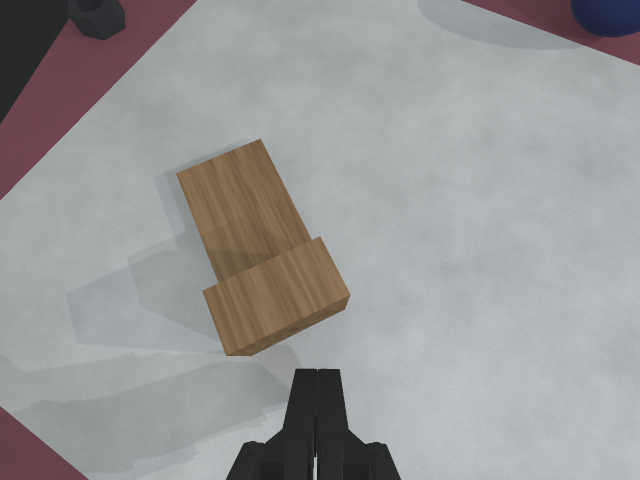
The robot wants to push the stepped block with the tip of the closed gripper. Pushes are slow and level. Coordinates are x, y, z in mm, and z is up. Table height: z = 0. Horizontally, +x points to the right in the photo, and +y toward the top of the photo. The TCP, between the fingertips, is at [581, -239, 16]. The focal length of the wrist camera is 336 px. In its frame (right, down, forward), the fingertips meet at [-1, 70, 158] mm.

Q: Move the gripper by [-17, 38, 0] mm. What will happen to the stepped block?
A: It slides along with almost no turn.

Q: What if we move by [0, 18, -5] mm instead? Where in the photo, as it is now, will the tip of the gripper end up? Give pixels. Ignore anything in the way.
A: [318, 348]

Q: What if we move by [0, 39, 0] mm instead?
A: [318, 305]
